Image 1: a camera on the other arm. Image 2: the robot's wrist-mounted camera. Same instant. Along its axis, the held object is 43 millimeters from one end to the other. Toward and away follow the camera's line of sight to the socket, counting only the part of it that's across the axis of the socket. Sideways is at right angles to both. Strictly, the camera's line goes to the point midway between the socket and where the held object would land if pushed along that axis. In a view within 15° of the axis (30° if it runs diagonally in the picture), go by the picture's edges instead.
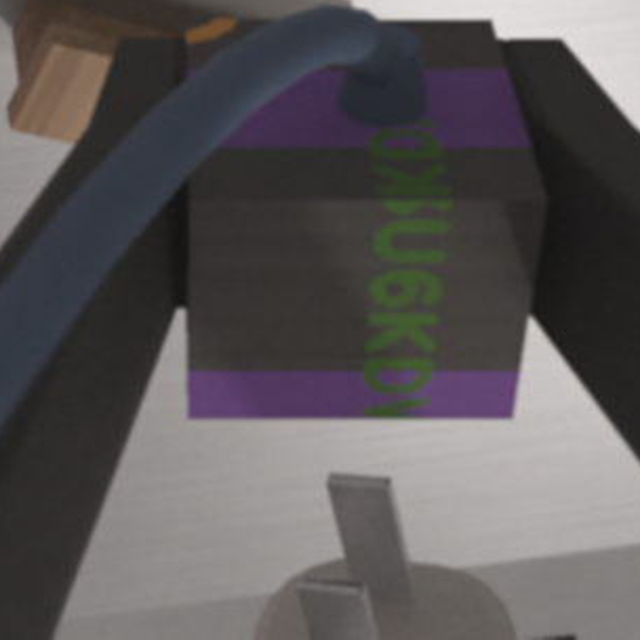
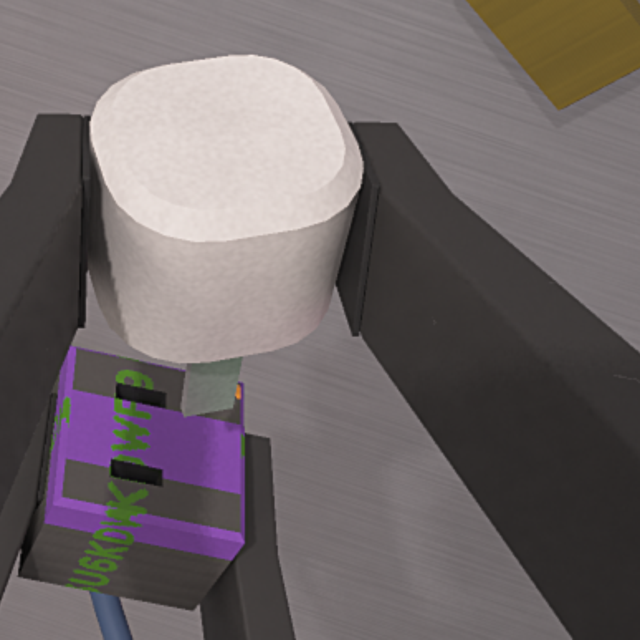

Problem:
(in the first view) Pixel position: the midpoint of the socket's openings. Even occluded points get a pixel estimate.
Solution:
(363, 321)
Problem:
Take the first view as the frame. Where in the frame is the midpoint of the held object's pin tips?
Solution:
(344, 528)
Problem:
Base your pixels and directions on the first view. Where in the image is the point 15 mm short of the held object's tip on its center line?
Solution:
(368, 627)
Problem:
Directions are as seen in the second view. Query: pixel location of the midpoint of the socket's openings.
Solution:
(138, 433)
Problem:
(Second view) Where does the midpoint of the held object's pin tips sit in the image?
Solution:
(192, 367)
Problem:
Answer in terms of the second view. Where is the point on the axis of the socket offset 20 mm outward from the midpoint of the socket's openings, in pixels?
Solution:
(180, 356)
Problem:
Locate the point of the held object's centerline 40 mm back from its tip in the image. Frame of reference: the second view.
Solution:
(224, 150)
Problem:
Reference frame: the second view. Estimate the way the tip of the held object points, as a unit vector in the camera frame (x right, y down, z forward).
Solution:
[0.00, 0.67, 0.74]
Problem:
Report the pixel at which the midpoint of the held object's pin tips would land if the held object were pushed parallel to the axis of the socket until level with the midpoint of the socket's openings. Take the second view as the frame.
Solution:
(142, 456)
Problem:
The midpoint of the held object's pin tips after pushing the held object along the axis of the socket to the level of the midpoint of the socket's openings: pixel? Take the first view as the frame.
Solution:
(359, 348)
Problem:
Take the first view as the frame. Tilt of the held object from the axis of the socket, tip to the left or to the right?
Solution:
Left
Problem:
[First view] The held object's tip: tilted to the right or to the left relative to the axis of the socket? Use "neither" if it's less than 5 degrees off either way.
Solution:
Left
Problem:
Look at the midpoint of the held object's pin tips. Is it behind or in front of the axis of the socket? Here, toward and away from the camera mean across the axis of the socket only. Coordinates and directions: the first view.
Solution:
In front
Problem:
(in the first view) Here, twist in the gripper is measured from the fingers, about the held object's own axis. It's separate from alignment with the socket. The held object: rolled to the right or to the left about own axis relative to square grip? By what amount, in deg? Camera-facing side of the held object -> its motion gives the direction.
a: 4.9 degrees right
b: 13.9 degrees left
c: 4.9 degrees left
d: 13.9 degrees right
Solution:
b
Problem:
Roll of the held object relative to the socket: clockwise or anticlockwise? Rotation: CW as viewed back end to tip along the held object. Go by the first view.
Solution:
Anticlockwise
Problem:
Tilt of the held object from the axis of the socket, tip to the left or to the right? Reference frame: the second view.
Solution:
Right
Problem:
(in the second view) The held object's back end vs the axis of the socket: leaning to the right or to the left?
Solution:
Left
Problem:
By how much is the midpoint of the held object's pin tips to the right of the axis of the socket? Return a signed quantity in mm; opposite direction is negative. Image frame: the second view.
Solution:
2.0
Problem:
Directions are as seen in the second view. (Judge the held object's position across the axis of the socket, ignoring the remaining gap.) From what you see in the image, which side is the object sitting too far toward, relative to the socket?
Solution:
The right
